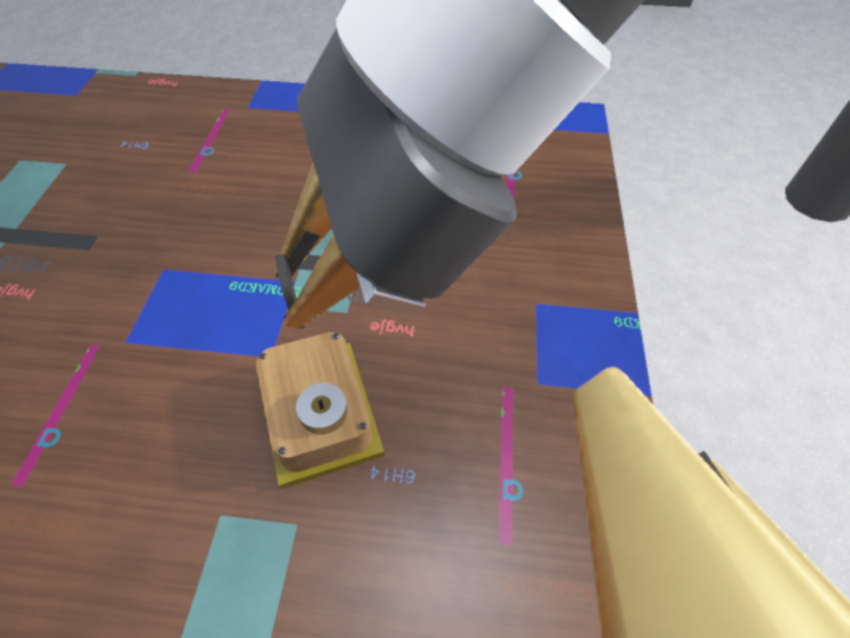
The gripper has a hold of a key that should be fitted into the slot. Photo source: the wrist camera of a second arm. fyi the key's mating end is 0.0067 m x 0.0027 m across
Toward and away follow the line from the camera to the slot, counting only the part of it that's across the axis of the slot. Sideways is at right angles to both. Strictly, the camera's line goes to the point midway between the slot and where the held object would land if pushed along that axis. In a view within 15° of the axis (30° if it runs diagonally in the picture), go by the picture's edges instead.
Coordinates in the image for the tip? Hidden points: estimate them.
[302, 327]

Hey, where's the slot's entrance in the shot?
[321, 404]

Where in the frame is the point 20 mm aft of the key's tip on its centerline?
[294, 305]

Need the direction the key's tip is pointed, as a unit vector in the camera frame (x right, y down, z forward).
[-0.02, 0.50, 0.87]

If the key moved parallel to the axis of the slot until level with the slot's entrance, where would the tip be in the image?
[325, 403]

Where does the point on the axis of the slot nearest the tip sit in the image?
[296, 328]

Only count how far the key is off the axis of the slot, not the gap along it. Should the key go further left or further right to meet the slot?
left

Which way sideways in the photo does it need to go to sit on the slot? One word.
left

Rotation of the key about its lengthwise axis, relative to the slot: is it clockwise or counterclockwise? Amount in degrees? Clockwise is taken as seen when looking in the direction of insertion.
Can't tell exactly from this view: probably between 22° clockwise and 11° counterclockwise. A closer look or another angle would help.

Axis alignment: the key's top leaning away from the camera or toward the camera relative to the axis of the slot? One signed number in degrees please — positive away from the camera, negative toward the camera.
-5

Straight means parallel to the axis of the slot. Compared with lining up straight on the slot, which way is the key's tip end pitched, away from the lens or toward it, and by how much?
Away from the lens, 5°
